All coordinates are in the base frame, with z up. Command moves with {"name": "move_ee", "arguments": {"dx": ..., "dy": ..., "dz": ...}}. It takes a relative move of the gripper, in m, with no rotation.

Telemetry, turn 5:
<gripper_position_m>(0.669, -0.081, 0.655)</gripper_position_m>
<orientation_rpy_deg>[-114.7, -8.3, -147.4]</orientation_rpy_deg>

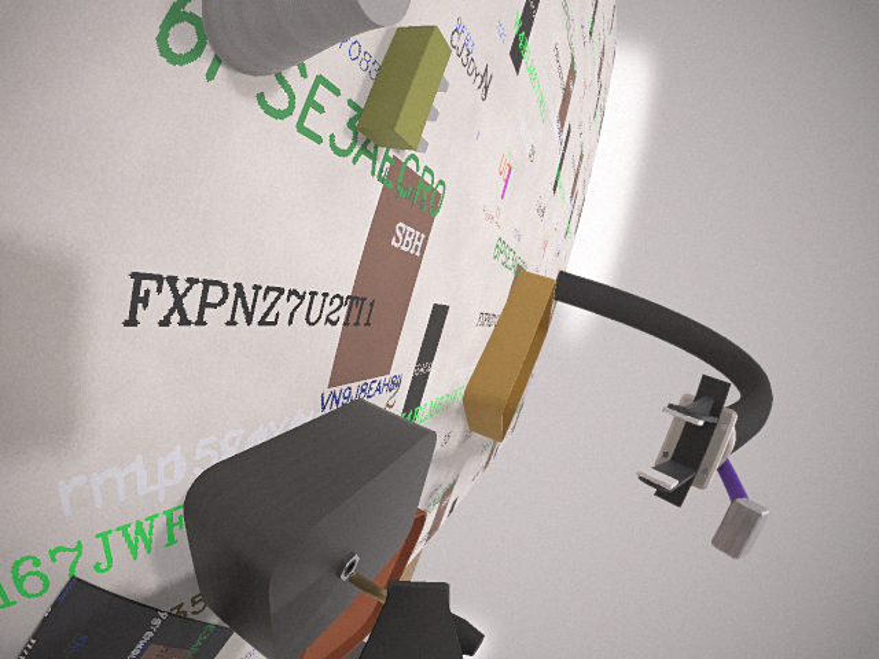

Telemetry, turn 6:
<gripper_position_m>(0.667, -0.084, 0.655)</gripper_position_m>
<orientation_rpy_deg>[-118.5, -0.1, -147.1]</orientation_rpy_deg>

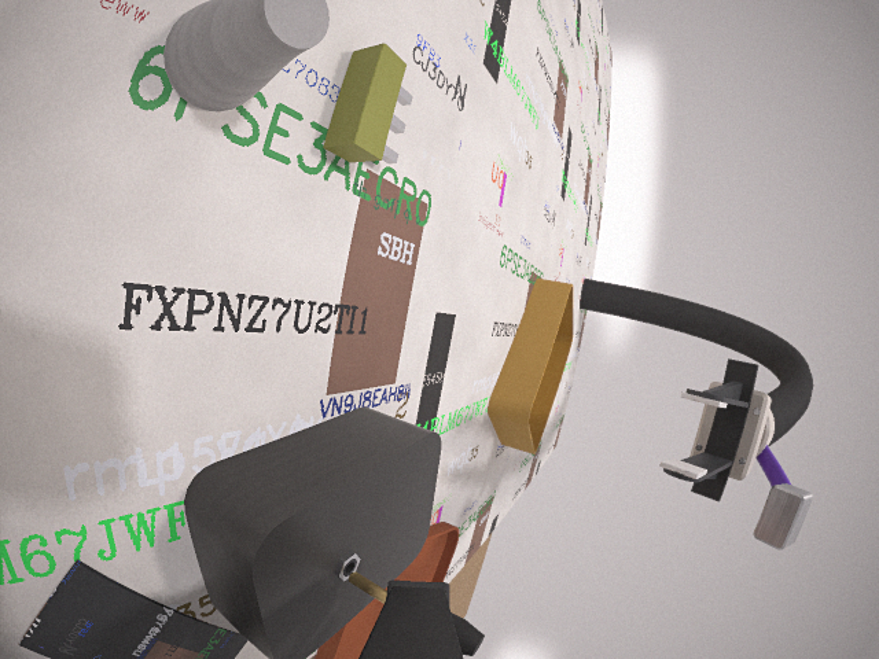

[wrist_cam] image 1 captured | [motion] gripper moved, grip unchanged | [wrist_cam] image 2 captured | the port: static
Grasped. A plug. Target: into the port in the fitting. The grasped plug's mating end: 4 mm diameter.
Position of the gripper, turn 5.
(0.669, -0.081, 0.655)
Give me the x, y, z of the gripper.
(0.667, -0.084, 0.655)
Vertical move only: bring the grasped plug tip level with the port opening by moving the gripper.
{"name": "move_ee", "arguments": {"dx": 0.000, "dy": 0.000, "dz": -0.001}}
